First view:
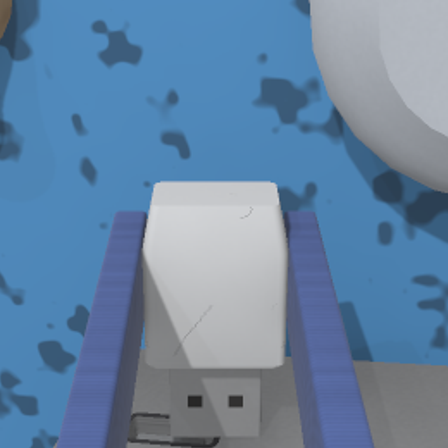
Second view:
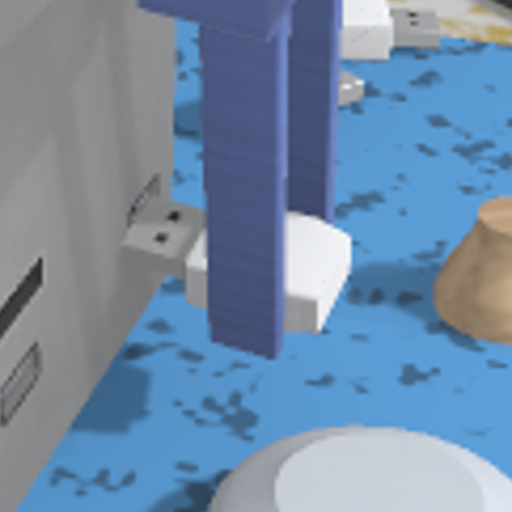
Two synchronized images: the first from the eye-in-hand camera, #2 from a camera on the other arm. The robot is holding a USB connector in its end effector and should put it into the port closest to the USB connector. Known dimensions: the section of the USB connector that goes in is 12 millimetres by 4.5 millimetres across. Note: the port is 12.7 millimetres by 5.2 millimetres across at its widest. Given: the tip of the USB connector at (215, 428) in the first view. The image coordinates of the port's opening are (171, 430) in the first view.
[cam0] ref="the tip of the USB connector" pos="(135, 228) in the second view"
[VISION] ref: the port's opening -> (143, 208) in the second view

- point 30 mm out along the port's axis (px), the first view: (143, 231)
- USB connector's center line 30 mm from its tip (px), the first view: (215, 223)
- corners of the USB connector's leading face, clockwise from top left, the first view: (171, 419), (259, 419), (260, 438), (170, 438)
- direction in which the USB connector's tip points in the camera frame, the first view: [0.00, 0.91, 0.41]
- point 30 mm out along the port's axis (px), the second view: (322, 241)
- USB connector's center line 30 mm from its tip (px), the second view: (311, 278)
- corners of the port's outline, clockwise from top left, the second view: (156, 177), (155, 204), (130, 240), (131, 212)
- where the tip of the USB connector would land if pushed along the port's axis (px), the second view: (131, 227)
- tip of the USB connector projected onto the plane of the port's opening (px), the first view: (215, 433)
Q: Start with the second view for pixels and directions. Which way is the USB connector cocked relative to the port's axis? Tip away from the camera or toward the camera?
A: away
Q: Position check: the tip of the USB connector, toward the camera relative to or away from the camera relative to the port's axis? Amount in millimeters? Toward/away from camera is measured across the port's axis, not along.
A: toward, 5.3 mm
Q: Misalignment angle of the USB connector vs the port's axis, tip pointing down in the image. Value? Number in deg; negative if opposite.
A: -5
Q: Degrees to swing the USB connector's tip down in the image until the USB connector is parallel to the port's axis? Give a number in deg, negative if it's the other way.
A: 5
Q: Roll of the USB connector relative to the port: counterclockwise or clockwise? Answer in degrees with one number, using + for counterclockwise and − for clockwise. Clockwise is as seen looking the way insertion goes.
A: 15
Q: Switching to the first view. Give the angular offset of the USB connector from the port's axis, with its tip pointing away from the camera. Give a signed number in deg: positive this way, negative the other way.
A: -1
